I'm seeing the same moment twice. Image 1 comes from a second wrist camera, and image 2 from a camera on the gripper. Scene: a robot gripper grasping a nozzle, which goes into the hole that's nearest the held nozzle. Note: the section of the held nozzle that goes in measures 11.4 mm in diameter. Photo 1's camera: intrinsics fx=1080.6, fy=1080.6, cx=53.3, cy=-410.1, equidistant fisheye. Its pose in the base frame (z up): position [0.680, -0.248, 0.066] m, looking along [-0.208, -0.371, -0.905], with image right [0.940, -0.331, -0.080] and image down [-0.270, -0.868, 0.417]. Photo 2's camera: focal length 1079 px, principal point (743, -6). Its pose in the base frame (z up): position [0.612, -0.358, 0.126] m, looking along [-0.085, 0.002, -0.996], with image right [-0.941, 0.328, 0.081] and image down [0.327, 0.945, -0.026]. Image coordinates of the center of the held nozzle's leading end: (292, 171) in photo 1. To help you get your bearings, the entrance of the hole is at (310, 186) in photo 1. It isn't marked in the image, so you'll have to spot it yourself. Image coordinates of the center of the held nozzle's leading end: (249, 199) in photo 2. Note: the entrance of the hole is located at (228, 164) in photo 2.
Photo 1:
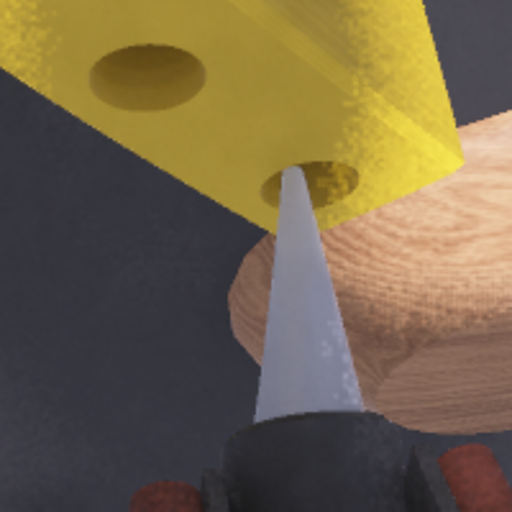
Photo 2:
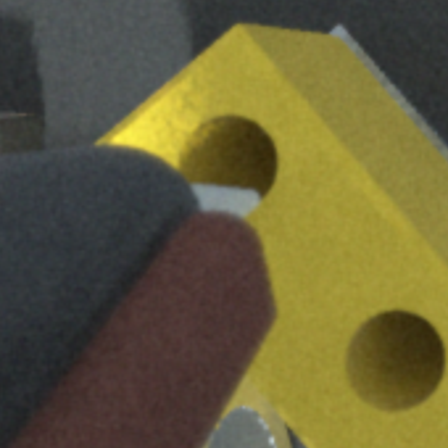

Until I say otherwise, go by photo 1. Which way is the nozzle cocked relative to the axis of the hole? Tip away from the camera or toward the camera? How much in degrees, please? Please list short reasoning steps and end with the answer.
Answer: Tip at (292, 171)
30 mm back along its center line: (309, 412)
If it were straight, that would be at (322, 411)
The difference has a component of 1.1 px toward the camera
At about 2.82 px/mm, that's 1.1 / 2.82 = 0.4 mm
Its rear end leans asin(0.4 / 30) = 1° that way, so its tip points away from the camera
Final answer: Away, 1°
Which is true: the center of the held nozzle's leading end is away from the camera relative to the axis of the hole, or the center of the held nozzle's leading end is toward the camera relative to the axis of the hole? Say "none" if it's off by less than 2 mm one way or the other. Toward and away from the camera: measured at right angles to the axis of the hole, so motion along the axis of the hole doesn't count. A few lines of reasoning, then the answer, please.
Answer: Photo 1: tip at (292, 171), hole at (310, 186)
Photo 2: tip at (249, 199), hole at (228, 164)
Let g be the gap along the axis, d the offset away from photo 1's camera, and s the offset to the right in photo 1
s ≈ -1.8 mm
In photo 1 it looks -2.1 mm out along the axis: 0.87 g + 0.49 d = -2.1
In photo 2 it looks 4.6 mm across the axis (down is positive): -1.0 d + 0.06 s = 4.6
Solving: g = 0.2 mm, d = -4.7 mm
Final answer: Toward
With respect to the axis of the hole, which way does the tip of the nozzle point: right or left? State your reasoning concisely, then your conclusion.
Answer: Tip at (292, 171)
30 mm back along its center line: (309, 412)
If it were straight, that would be at (322, 411)
The difference has a component of 12.6 px left
At about 10.27 px/mm, that's 12.6 / 10.27 = 1.2 mm
Its rear end leans asin(1.2 / 30) = 2° that way, so its tip points right
Final answer: Right
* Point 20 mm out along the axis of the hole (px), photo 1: (330, 337)
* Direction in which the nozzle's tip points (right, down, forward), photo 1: [0.07, -0.46, 0.88]
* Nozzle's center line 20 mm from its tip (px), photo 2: (174, 221)
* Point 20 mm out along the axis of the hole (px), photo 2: (140, 179)
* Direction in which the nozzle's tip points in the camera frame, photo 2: [-0.07, 0.08, 0.99]
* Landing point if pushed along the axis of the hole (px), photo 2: (250, 199)
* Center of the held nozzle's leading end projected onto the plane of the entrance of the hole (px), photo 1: (292, 170)
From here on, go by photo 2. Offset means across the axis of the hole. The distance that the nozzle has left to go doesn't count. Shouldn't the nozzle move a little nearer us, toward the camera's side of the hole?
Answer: No
